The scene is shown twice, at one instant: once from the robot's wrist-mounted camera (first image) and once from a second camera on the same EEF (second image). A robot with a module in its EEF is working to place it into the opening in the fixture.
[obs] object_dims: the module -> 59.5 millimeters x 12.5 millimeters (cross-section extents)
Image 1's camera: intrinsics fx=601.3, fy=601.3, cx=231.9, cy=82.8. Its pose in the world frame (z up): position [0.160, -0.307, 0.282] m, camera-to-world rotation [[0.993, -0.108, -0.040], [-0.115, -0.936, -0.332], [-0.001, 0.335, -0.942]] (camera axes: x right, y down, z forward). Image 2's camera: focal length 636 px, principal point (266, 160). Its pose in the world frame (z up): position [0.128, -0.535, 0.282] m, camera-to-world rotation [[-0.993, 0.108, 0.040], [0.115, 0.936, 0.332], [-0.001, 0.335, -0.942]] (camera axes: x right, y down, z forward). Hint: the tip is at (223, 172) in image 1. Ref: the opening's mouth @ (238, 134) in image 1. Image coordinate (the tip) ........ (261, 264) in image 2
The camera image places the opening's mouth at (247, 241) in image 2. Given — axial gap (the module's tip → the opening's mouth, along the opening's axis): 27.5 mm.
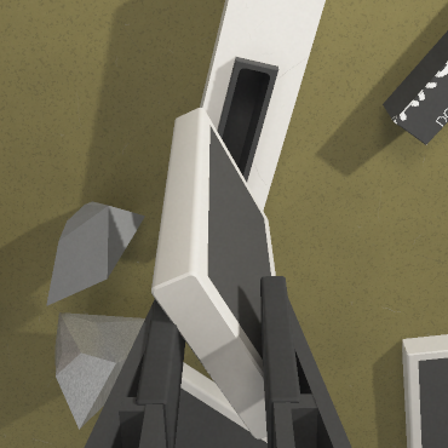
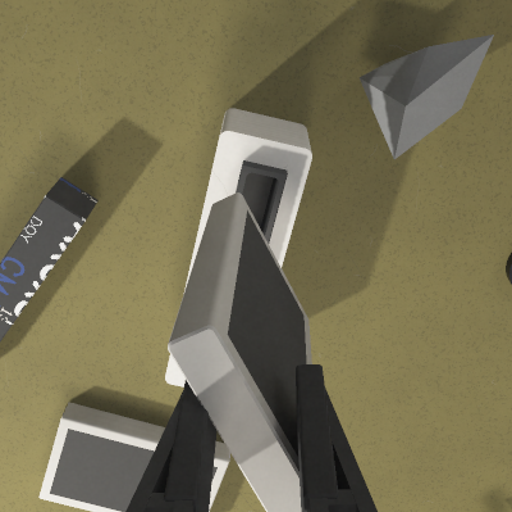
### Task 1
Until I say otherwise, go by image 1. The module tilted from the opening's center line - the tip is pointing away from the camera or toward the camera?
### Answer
toward
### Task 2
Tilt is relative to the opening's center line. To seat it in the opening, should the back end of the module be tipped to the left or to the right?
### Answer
left
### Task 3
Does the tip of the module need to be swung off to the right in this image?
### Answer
Yes.
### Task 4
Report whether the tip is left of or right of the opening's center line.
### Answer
left
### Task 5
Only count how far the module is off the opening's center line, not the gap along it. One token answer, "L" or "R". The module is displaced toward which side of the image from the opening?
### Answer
L
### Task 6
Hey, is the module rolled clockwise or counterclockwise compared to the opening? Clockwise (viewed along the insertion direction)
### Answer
counterclockwise
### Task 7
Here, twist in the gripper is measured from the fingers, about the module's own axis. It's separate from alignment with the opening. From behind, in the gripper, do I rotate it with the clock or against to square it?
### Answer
with
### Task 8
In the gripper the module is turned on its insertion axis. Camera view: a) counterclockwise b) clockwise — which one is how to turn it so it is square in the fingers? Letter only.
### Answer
b
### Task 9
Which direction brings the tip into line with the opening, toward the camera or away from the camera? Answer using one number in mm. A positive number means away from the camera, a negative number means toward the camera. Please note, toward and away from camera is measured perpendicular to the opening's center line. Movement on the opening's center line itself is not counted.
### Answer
-4.0
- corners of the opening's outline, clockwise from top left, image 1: (240, 67), (271, 74), (237, 197), (208, 190)
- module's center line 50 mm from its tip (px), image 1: (225, 255)
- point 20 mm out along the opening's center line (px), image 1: (239, 155)
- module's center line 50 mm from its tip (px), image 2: (255, 337)
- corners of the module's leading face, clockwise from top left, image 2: (212, 205), (239, 192), (308, 321), (282, 332)
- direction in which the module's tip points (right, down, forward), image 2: [0.03, -0.28, 0.96]
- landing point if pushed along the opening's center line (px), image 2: (262, 232)
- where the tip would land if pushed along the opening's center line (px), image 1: (224, 142)
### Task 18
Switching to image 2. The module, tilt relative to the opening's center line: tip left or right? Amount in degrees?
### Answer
right, 1.7°
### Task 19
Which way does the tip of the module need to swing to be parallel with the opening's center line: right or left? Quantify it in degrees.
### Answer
left, 1.7°
